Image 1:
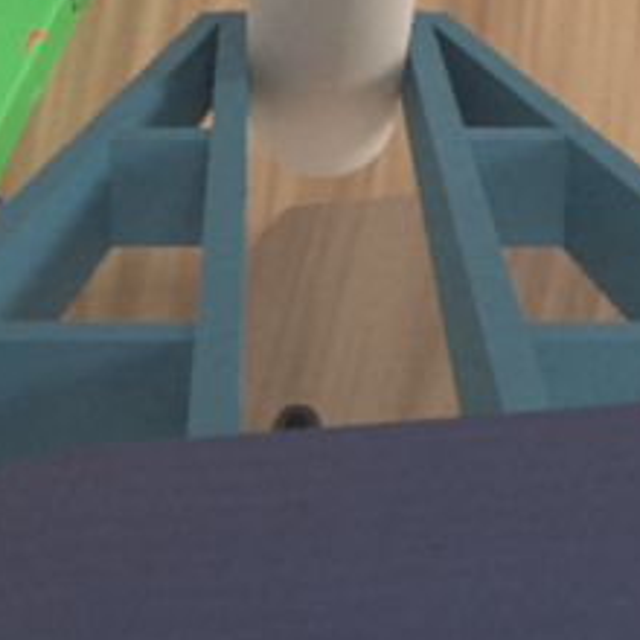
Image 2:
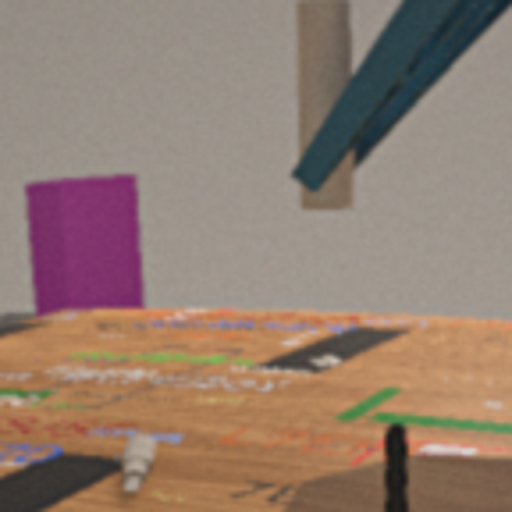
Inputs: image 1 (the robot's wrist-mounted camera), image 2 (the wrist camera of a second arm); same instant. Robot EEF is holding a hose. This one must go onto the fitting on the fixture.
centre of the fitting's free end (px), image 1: (298, 427)
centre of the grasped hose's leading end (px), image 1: (322, 108)
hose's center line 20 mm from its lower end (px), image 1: (329, 2)
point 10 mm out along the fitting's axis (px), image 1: (300, 402)
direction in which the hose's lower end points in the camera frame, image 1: [0.00, 0.42, 0.91]
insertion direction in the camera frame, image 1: [0.00, 0.42, 0.91]
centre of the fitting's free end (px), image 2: (395, 426)
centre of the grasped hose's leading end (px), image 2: (327, 208)
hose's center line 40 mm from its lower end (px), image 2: (323, 20)
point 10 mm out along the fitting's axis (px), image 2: (395, 380)
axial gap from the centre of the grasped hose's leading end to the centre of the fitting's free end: 46 mm
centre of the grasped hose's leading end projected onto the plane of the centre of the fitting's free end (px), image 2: (333, 421)
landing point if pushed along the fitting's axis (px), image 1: (309, 279)

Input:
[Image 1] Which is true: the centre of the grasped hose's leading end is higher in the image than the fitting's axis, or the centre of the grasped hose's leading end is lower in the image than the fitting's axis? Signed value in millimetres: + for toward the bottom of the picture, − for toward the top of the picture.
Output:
-14

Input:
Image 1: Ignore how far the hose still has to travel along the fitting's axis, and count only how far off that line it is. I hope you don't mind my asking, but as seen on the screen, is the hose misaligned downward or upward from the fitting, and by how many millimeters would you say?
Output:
Upward, 14 mm

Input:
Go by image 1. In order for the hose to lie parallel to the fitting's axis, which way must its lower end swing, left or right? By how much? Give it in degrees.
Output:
0°
